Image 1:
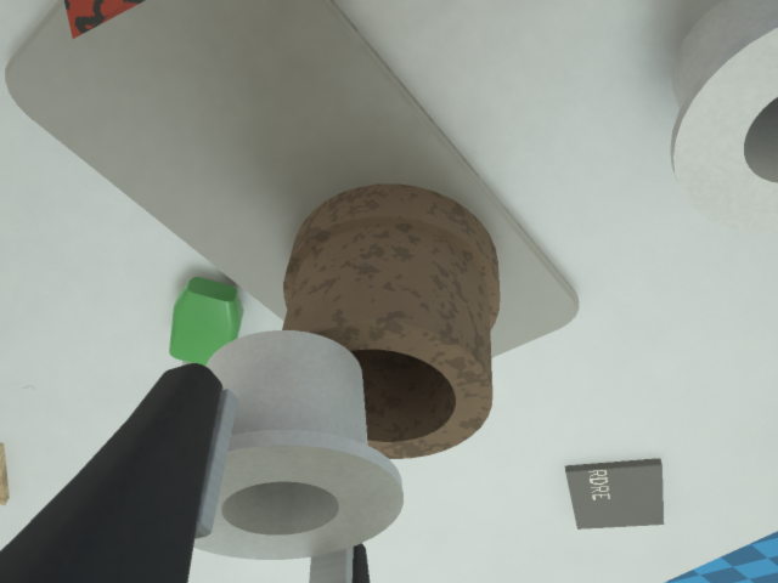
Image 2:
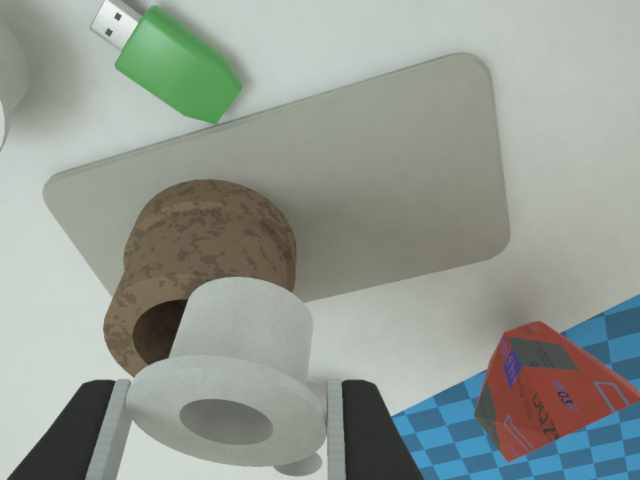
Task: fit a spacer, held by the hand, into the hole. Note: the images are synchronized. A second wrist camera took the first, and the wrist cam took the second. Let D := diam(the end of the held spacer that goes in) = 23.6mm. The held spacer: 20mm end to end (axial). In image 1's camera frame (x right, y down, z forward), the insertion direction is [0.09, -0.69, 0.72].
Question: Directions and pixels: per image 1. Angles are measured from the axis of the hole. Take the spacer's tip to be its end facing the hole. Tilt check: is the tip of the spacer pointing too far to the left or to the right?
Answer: left

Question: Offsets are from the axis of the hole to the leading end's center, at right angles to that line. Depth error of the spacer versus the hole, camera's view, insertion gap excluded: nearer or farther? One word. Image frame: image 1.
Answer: nearer

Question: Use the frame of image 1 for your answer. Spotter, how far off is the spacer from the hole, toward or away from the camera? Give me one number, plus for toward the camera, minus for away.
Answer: +5.2 mm

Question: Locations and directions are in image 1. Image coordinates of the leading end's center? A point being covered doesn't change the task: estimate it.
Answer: x=284, y=381

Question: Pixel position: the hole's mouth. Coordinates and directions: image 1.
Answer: x=379, y=399

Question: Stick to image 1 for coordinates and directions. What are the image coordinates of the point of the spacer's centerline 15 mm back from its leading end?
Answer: x=281, y=471

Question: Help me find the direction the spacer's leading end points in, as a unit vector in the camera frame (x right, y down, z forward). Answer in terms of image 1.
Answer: [-0.08, -0.72, 0.69]

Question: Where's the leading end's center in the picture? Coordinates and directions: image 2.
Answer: x=250, y=319

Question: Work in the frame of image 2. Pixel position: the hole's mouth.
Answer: x=194, y=343

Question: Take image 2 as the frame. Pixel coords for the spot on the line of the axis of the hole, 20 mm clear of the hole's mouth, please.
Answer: x=173, y=431

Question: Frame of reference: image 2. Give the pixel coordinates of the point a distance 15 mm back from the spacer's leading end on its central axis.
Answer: x=233, y=392

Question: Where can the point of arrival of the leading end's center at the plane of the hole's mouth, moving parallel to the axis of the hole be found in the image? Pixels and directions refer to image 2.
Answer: x=251, y=306

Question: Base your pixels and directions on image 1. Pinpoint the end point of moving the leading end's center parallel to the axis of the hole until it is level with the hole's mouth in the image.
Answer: x=288, y=363

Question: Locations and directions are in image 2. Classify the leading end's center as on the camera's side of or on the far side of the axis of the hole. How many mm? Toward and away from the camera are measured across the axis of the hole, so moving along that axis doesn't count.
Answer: 12.7 mm to the camera's side
